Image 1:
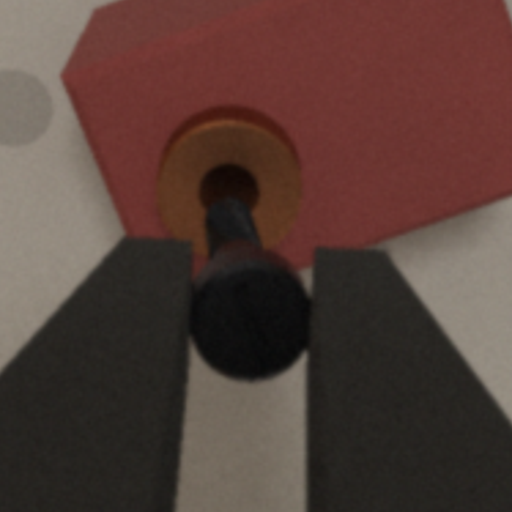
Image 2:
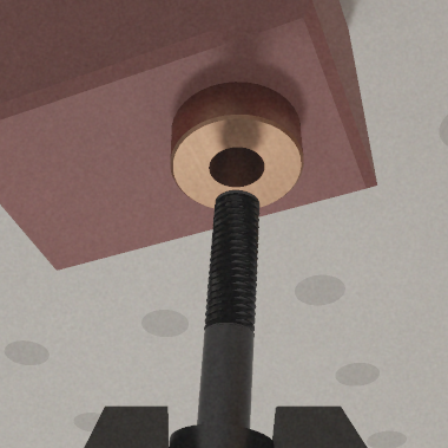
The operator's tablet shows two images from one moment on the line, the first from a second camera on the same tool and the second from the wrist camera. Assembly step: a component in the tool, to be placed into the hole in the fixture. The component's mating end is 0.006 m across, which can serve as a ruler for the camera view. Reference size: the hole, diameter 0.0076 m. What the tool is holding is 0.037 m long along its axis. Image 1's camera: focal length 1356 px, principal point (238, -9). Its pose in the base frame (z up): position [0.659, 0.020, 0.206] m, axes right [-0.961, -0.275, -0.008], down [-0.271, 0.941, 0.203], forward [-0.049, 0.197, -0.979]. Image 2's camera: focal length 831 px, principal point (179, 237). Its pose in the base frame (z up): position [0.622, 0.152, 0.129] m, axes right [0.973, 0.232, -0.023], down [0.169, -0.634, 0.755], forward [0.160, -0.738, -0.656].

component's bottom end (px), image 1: (228, 222)
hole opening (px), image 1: (228, 192)
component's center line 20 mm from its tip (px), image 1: (239, 270)
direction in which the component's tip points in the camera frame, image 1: [-0.06, -0.08, 1.00]
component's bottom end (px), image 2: (237, 202)
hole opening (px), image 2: (236, 167)
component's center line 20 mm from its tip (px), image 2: (228, 343)
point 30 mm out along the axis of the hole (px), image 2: (242, 356)
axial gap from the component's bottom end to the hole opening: 7.4 mm
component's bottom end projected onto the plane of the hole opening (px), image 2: (236, 162)
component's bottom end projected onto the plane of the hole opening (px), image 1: (229, 200)
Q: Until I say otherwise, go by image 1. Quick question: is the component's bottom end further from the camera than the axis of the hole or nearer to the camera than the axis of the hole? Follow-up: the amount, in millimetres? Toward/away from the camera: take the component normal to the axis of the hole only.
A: 1.0 mm further
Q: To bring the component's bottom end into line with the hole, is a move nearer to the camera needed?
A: yes
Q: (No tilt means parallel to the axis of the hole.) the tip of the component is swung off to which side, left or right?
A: left
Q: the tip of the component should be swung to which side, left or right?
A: right
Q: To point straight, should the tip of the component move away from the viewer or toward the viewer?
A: toward
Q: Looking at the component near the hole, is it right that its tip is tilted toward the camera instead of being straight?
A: No
